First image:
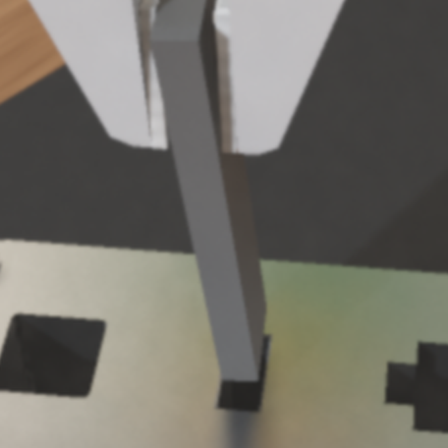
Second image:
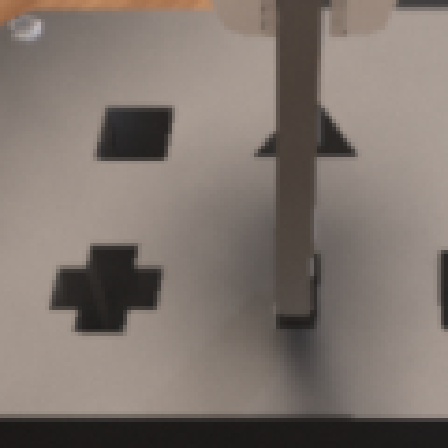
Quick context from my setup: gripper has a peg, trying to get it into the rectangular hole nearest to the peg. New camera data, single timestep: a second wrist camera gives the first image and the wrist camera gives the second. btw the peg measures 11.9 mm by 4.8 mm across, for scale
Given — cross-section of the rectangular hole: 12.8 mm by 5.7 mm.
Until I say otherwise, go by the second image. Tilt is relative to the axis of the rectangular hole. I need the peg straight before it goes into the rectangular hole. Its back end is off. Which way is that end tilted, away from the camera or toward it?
Away from the camera.
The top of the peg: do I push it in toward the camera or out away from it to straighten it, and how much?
In toward the camera, 5 degrees
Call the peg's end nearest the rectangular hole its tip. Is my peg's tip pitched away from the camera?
No.
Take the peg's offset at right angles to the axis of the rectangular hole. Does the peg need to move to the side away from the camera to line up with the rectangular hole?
Yes
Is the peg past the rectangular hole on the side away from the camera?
No
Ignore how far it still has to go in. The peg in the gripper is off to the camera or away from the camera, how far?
To the camera, 2 mm.
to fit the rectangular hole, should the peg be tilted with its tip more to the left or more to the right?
right
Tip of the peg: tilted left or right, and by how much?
Left by 4°
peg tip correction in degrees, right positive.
4
